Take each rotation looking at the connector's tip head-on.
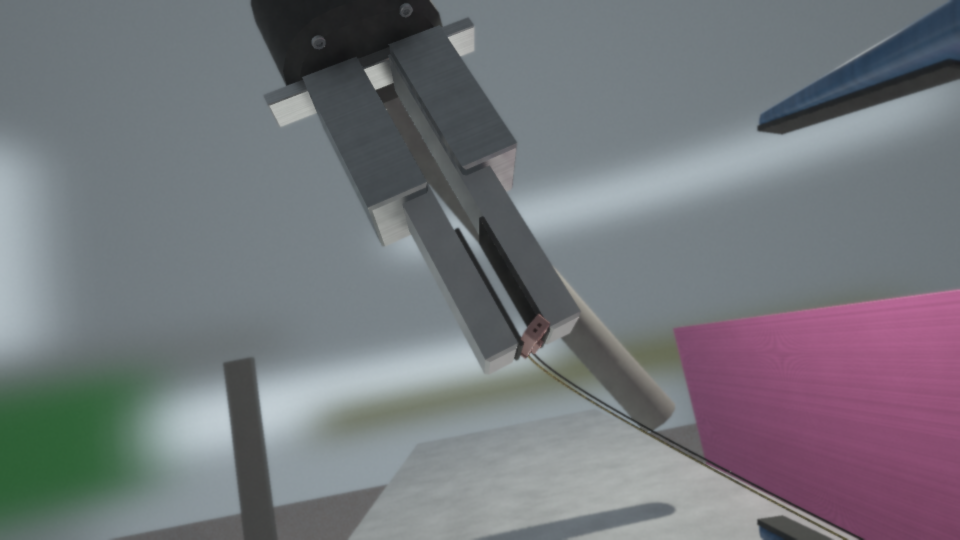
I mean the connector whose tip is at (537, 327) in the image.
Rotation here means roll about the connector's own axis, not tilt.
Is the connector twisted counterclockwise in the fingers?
Yes
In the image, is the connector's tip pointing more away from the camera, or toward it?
Toward
